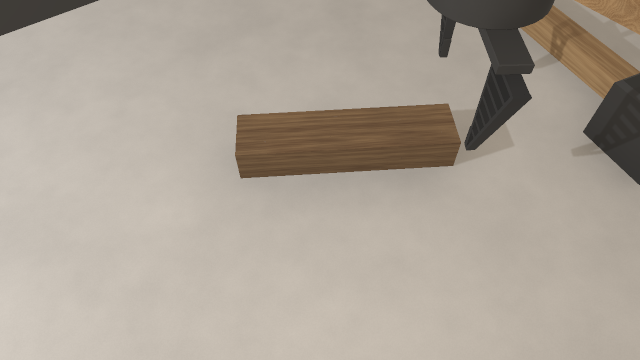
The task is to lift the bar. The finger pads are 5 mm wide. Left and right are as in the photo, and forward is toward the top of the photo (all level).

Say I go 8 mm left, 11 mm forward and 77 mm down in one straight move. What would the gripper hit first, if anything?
The table
